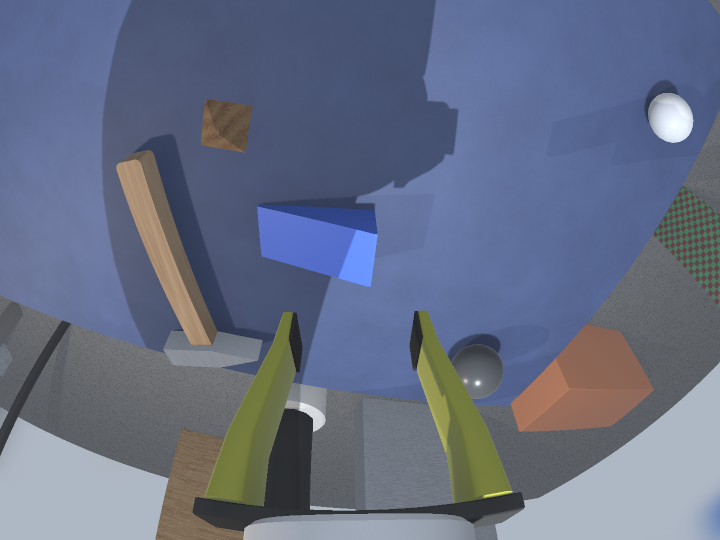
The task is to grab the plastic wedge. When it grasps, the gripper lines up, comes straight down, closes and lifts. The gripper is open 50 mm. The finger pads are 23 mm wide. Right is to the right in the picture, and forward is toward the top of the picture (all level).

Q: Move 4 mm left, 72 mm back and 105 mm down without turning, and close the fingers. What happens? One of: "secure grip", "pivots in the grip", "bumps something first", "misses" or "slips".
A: misses

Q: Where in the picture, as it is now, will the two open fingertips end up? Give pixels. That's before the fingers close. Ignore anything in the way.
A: [318, 294] and [380, 293]

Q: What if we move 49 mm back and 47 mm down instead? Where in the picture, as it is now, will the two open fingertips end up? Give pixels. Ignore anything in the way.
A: [316, 328] and [394, 327]

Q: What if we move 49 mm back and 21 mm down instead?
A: [313, 359] and [398, 358]
